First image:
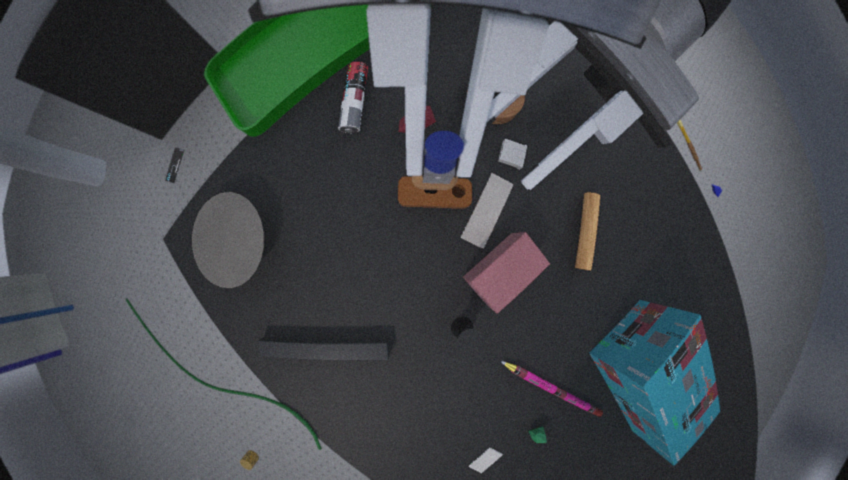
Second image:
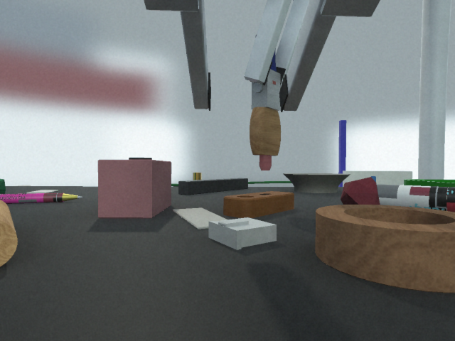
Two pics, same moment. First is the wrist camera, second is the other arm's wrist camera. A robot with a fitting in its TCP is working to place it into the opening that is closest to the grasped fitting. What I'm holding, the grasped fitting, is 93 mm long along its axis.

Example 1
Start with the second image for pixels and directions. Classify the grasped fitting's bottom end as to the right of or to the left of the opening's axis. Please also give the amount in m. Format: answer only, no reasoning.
0.000 m

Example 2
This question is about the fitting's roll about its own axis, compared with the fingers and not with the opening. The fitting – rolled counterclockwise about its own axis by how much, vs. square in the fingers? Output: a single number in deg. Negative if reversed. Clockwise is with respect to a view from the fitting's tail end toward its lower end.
-1
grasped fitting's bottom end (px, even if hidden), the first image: x=432, y=186
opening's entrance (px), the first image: x=430, y=190
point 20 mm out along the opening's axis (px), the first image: x=432, y=185
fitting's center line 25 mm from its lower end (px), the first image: x=434, y=178
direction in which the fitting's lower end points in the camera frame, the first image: [-0.03, 0.01, 1.00]
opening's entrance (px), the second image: x=265, y=194
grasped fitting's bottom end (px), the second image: x=265, y=170
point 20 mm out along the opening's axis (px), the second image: x=265, y=165
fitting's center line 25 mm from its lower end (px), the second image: x=265, y=134
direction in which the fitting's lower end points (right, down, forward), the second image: [-0.01, 1.00, 0.01]
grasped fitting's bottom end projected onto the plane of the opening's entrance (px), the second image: x=265, y=194
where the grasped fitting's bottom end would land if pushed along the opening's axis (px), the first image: x=430, y=190

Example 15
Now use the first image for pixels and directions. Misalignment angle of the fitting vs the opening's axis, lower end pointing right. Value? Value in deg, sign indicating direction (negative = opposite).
0
